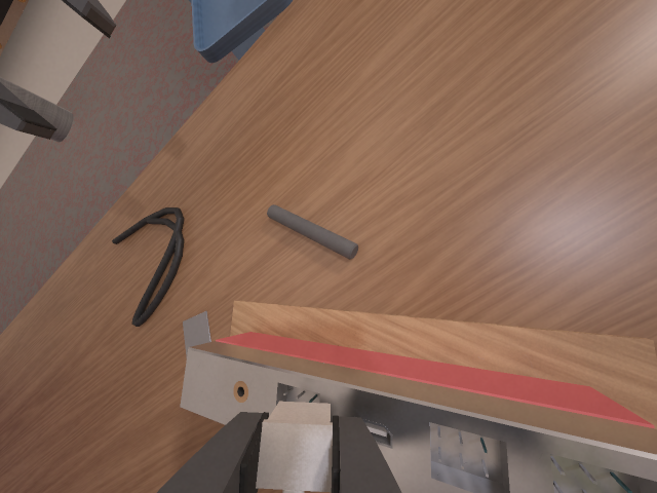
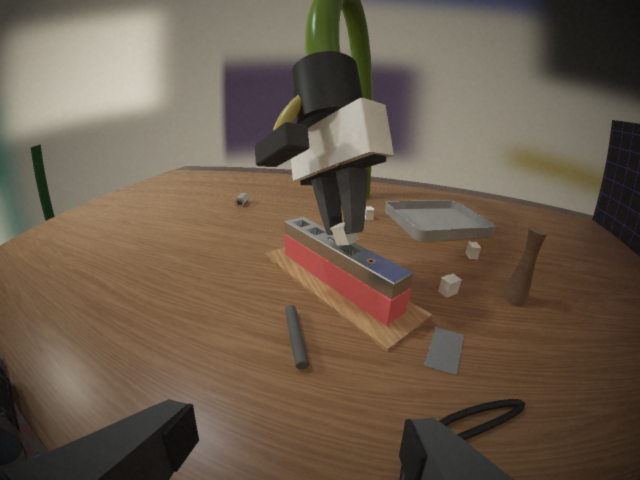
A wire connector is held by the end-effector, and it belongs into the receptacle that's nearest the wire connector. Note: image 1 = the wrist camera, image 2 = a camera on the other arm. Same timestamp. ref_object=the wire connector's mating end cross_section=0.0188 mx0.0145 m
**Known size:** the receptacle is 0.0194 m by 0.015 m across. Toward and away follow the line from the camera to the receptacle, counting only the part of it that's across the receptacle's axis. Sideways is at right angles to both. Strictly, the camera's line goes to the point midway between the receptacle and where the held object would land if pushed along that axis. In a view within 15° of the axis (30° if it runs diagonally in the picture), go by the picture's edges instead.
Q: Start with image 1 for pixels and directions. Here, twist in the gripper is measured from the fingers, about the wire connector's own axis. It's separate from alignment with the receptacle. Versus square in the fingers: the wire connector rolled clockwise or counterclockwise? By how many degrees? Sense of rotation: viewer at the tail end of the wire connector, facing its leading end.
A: 0°
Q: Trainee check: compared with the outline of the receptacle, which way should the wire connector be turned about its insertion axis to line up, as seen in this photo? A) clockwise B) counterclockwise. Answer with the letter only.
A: A
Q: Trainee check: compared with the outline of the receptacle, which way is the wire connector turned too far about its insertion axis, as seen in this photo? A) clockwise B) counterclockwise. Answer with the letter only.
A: B
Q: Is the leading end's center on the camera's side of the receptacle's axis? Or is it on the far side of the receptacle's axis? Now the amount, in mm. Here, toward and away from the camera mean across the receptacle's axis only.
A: camera's side, 3 mm
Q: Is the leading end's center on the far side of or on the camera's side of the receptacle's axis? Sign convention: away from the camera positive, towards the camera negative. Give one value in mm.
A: -3
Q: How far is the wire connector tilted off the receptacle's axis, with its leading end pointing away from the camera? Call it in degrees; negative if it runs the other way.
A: 22
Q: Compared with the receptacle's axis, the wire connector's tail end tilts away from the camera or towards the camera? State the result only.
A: towards
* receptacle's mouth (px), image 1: [296, 408]
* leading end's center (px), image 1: [303, 425]
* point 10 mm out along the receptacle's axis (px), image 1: [281, 421]
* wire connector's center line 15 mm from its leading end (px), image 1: [297, 447]
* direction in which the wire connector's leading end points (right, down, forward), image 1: [0.01, 0.31, 0.95]
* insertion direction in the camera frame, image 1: [0.40, 0.17, 0.90]
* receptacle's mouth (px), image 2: [350, 249]
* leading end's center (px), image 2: [347, 242]
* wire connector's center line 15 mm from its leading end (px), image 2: [343, 228]
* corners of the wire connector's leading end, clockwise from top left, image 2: [336, 245], [346, 240], [358, 239], [349, 245]
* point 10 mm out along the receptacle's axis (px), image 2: [350, 240]
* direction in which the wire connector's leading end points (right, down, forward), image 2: [0.33, 0.92, 0.21]
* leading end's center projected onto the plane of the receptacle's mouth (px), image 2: [347, 247]
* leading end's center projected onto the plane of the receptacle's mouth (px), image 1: [310, 418]
